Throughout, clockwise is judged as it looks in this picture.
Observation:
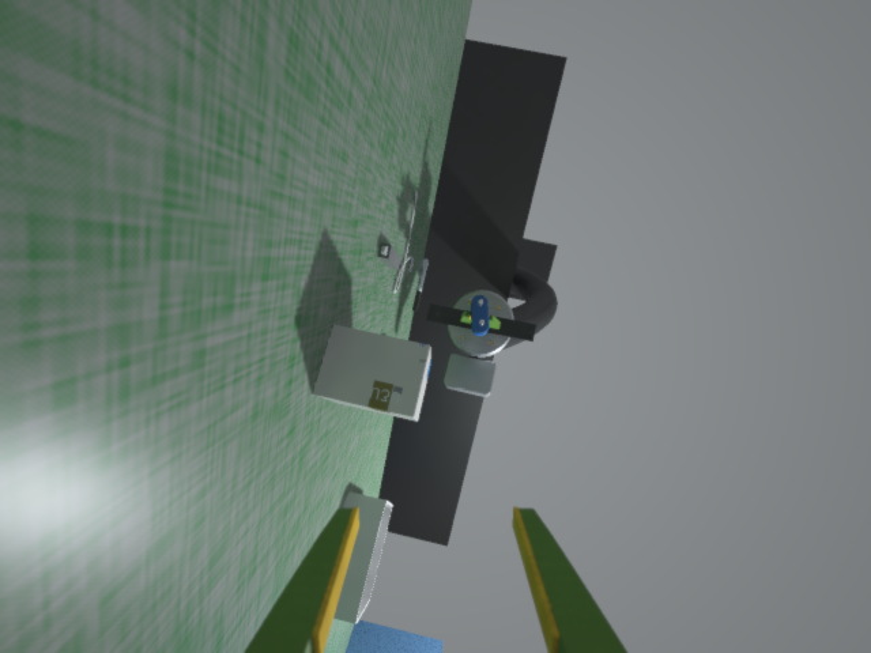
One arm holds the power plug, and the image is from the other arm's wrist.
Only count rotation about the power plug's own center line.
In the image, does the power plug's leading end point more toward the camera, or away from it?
toward
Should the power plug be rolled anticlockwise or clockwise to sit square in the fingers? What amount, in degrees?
15 deg clockwise
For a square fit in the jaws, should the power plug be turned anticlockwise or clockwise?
clockwise
